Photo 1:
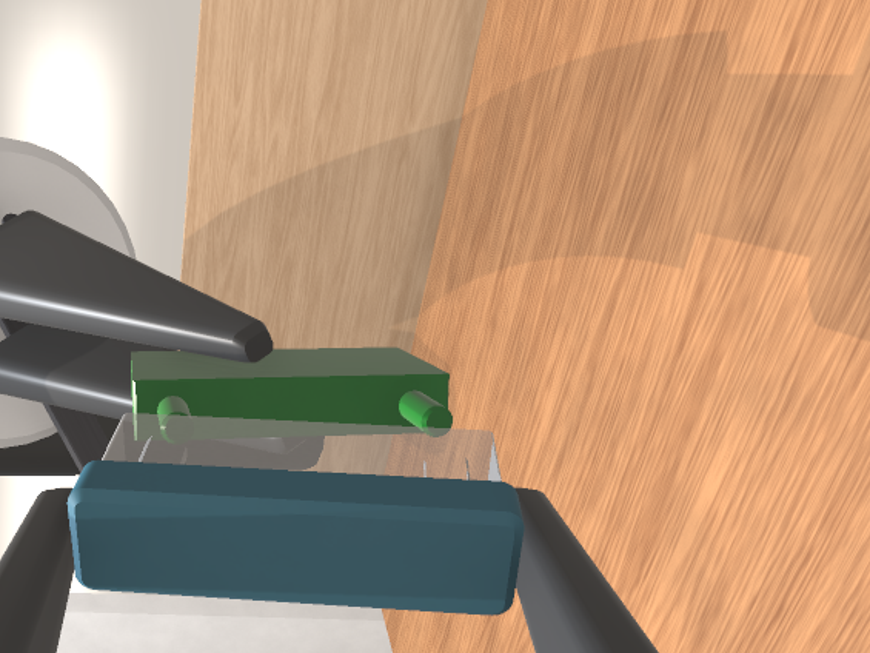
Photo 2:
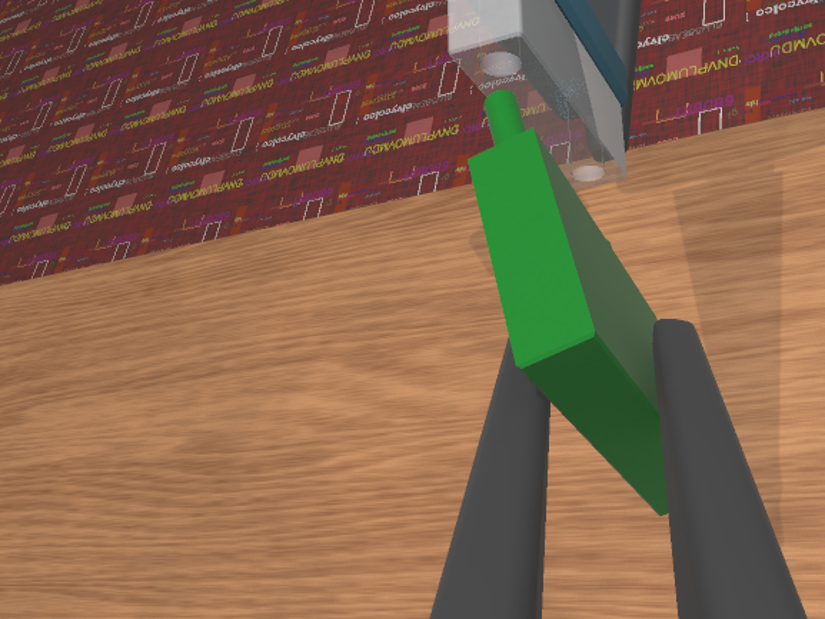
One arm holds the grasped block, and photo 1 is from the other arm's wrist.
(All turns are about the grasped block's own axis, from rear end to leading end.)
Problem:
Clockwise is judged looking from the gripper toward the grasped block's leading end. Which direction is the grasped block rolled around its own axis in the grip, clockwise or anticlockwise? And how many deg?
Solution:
23° anticlockwise
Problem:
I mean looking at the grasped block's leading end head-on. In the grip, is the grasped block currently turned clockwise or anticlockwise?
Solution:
Clockwise
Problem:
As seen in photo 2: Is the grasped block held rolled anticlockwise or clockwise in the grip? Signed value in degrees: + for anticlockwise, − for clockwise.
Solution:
+23
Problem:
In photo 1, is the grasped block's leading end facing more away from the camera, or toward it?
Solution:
Toward
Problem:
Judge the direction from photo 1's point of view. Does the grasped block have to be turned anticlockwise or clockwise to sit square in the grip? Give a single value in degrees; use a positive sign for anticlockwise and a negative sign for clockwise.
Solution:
+23
